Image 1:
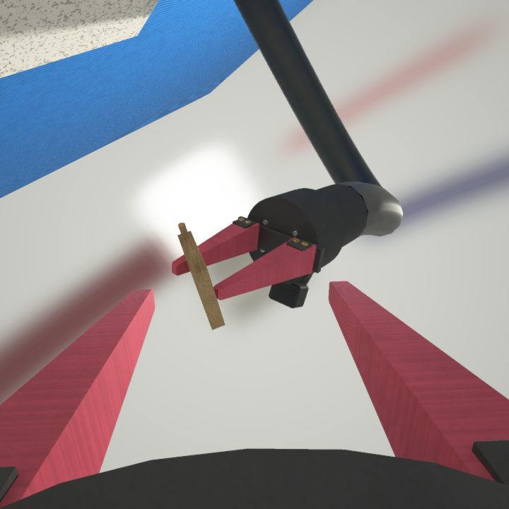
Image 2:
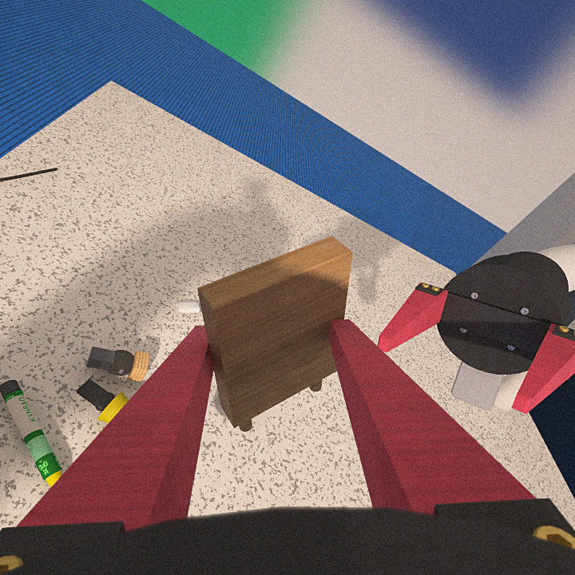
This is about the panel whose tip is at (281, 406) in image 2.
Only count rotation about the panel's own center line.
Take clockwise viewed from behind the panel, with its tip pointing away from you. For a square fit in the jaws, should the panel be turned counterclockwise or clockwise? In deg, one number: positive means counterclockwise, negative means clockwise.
-30
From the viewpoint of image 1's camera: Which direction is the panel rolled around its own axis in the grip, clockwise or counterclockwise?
clockwise
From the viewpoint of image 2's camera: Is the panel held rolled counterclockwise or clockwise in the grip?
counterclockwise
